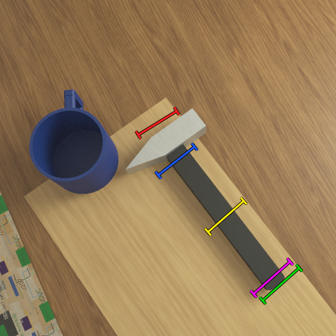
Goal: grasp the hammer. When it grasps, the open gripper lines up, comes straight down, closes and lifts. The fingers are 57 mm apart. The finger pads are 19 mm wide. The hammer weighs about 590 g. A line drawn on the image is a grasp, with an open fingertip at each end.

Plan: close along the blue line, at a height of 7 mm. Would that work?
No
